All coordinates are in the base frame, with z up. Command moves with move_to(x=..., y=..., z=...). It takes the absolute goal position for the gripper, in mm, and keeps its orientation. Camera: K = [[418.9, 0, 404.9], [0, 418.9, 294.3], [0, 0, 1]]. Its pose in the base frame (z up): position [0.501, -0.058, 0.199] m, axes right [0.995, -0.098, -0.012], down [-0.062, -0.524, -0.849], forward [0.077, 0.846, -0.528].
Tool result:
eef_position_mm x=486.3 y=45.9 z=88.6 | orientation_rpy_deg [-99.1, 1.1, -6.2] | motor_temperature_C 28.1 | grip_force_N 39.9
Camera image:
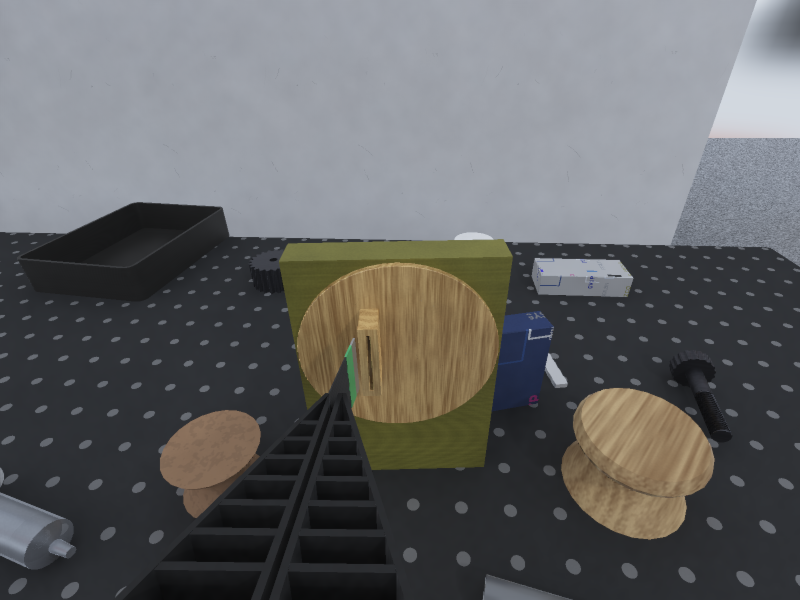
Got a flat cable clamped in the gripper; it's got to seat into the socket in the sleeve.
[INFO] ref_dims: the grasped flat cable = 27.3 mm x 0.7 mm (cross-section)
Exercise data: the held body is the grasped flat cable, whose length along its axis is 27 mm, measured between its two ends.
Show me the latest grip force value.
39.9 N

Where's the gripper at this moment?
x=486.3 y=45.9 z=88.6

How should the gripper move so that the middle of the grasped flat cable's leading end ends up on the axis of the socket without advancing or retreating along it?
move_to(x=491.2, y=45.5, z=86.6)
